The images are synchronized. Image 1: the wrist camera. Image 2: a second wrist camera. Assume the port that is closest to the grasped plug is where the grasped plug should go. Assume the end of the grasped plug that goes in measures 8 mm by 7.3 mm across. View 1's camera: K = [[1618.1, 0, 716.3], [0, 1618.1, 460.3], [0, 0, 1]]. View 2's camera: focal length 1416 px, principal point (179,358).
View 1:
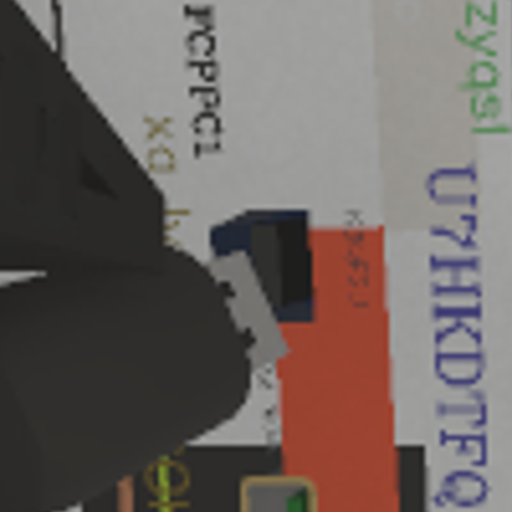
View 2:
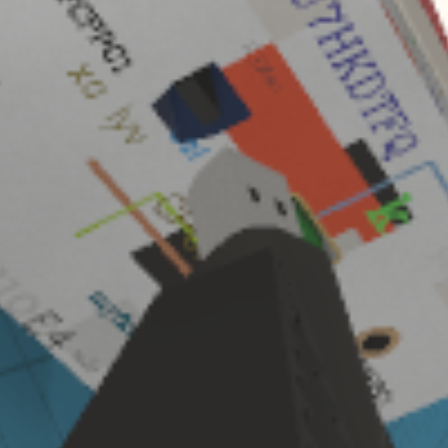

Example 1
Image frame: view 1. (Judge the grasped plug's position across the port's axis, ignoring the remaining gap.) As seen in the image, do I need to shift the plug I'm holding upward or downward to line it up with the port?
upward
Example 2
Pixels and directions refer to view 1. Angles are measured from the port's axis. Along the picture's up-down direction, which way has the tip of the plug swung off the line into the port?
Upward
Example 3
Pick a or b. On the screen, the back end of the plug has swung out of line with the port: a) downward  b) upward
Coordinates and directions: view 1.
a
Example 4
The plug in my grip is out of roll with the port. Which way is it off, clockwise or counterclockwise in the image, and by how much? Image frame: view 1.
Counterclockwise, by 20°.
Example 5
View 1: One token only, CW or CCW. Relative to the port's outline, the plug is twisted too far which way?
CCW
